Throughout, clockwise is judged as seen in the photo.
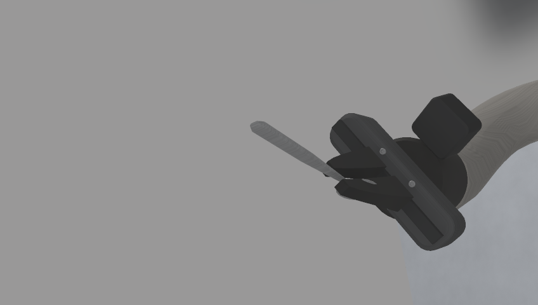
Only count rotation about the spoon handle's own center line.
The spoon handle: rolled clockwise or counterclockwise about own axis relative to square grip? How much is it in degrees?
Clockwise, 24 degrees

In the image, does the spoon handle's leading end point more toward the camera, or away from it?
Toward

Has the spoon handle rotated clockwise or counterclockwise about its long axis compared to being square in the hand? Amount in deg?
Clockwise, 24 degrees
